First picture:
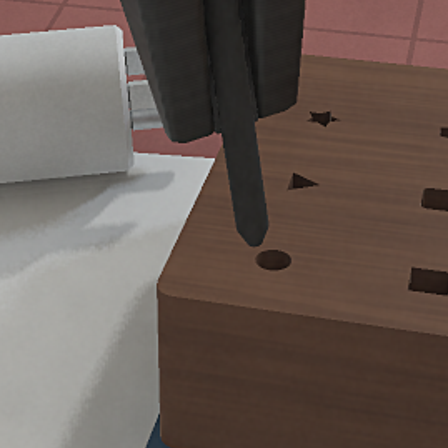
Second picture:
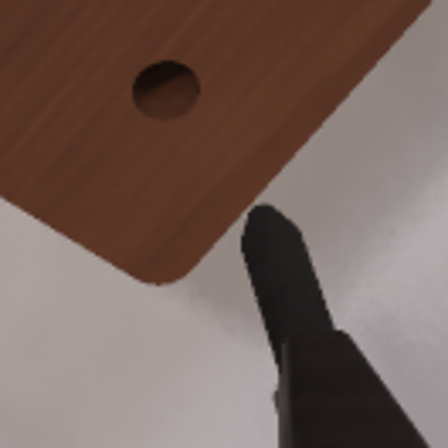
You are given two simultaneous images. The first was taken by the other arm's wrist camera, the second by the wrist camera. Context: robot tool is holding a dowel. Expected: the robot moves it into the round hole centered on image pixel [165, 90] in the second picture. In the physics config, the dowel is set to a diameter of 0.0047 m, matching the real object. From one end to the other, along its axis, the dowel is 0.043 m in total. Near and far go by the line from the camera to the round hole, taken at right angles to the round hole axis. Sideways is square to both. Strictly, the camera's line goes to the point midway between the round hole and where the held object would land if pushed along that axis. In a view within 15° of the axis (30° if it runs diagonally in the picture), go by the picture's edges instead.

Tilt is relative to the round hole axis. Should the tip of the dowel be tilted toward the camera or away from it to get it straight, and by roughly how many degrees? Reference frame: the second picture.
Away from the camera, 8°
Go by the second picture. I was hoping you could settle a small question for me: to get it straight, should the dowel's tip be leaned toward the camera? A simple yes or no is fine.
No
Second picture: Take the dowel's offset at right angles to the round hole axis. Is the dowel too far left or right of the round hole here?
right
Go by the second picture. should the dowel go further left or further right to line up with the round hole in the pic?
further left
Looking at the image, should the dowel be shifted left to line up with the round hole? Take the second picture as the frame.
Yes
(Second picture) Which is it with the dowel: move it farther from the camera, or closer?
Move it closer to the camera, 7.6 mm.
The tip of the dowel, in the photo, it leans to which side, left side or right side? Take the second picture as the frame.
right
